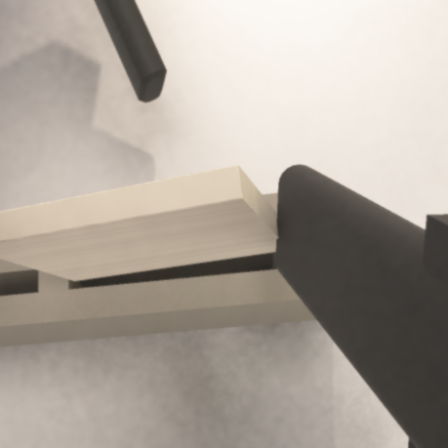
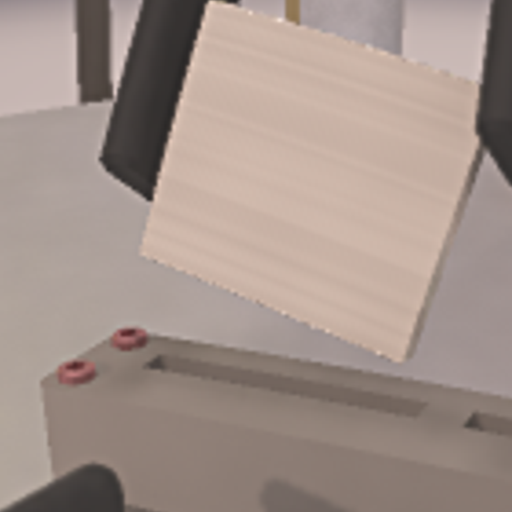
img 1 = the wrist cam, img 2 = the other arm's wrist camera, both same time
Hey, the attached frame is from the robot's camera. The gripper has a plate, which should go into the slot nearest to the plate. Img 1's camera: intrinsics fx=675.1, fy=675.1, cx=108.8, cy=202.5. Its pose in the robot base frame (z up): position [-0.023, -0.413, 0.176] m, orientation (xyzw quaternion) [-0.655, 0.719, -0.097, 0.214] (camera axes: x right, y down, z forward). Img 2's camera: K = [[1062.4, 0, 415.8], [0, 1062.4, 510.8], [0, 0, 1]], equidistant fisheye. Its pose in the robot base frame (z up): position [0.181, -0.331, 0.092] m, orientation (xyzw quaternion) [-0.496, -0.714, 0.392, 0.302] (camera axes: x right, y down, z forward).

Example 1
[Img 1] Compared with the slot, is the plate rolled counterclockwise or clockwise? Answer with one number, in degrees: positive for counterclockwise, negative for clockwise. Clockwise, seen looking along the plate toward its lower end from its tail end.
-1
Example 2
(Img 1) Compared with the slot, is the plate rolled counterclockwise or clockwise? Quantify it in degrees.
Clockwise, 1°
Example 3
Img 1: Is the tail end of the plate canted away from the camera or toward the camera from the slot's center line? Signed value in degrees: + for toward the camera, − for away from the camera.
+7
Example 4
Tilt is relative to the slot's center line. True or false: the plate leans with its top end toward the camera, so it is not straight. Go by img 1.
True
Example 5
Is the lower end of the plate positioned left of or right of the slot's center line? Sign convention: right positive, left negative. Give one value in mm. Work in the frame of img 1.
+1.9
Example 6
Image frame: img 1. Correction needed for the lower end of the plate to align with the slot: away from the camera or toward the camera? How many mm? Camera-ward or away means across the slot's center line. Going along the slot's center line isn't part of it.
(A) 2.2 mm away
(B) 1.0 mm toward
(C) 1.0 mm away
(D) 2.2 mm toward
A
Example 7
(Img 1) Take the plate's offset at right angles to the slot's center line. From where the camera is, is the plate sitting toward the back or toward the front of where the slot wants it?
front
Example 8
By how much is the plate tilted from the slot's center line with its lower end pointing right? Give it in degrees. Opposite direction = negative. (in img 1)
+15
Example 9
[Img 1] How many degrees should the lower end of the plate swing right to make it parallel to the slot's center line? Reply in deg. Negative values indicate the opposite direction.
-15
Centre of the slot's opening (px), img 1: x=170, y=267
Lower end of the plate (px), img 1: x=174, y=254
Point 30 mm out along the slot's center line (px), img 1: x=155, y=218
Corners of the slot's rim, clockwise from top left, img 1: x=68, y=265, x=274, y=244, x=278, y=269, x=68, y=289
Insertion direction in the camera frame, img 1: [0.18, 0.42, 0.89]
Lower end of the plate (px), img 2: x=271, y=303
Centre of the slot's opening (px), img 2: x=279, y=383
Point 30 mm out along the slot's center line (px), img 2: x=277, y=209
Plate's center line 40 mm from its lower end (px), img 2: x=342, y=70
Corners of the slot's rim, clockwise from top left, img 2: x=141, y=366, x=160, y=354, x=429, y=402, x=416, y=418
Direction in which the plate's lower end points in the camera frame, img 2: [-0.31, 0.85, 0.42]
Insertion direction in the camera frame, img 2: [-0.04, 0.86, 0.51]
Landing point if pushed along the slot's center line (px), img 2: x=272, y=377
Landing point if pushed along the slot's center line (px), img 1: x=179, y=273
